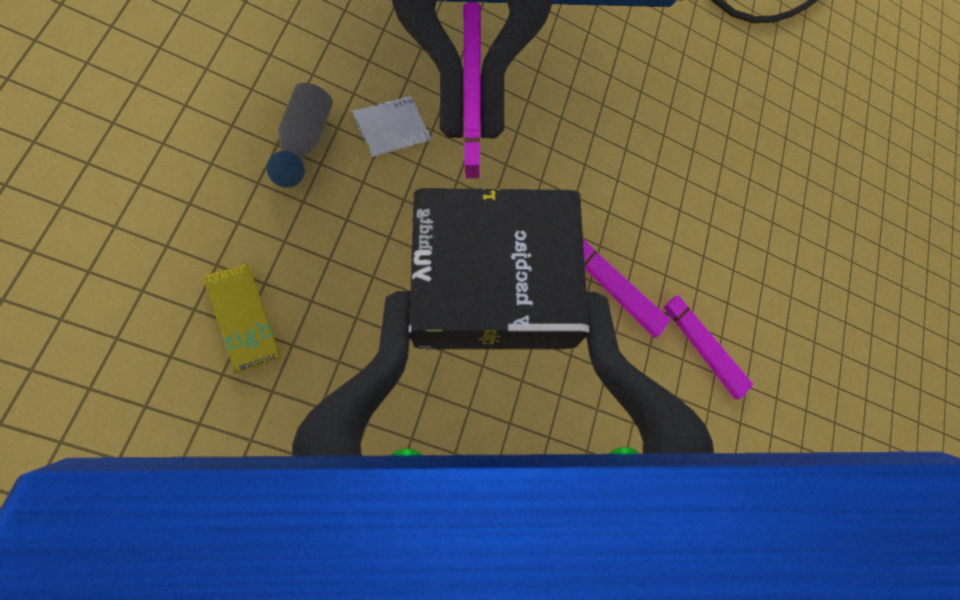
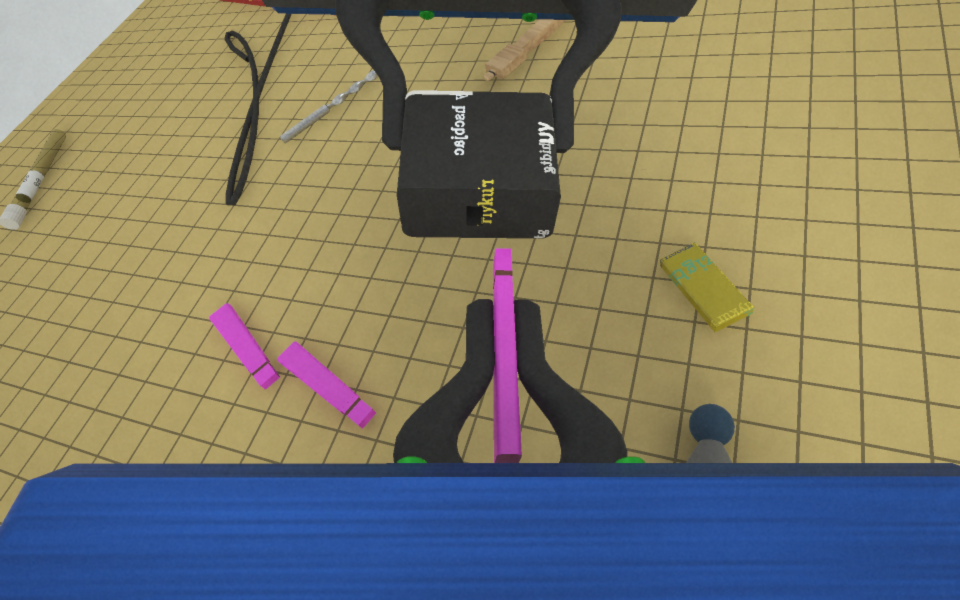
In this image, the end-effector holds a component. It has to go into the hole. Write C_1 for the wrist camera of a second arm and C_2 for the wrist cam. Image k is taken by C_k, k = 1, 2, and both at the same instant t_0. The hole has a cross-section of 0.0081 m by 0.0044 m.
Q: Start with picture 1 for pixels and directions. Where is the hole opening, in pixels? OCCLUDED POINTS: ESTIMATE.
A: x=499, y=208
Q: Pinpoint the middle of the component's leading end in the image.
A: x=472, y=171
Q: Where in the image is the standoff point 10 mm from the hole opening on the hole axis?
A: x=498, y=174
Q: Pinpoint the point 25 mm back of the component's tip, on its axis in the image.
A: x=472, y=93
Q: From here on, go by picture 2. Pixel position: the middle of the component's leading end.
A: x=501, y=256
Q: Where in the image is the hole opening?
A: x=474, y=216
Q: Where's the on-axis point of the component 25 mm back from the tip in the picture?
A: x=504, y=345
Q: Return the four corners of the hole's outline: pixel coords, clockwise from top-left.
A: x=466, y=206, x=483, y=206, x=482, y=225, x=466, y=225
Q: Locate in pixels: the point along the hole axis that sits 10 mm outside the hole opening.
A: x=474, y=247
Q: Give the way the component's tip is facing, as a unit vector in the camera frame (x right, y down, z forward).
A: [-0.01, -0.86, 0.51]
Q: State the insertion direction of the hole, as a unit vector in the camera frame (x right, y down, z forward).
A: [-0.01, -0.86, 0.51]
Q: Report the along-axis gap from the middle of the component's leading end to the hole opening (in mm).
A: 11.6
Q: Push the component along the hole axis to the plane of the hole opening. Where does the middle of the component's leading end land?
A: x=500, y=220
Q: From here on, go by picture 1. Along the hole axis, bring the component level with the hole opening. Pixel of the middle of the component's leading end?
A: x=472, y=211
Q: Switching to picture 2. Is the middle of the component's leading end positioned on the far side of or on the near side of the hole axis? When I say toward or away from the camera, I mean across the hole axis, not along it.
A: Far side
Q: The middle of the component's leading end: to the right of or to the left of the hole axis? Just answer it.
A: Right
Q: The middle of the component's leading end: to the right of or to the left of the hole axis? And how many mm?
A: 6.9 mm right
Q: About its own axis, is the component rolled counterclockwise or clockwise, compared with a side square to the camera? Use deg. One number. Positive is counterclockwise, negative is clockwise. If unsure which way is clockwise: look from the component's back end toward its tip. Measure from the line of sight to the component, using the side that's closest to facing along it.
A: -6
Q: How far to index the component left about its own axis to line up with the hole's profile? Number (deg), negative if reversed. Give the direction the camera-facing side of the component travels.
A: 2
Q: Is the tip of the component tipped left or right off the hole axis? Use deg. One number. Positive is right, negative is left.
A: 0
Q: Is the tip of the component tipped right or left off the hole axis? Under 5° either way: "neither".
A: neither
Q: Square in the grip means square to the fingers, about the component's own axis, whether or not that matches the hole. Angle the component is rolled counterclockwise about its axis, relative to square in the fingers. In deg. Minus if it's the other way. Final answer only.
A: -2
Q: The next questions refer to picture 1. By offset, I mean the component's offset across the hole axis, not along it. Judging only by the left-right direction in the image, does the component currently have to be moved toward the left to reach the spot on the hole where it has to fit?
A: No
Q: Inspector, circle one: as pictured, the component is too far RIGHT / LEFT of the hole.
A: Left
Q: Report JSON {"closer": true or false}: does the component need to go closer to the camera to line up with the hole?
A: {"closer": true}
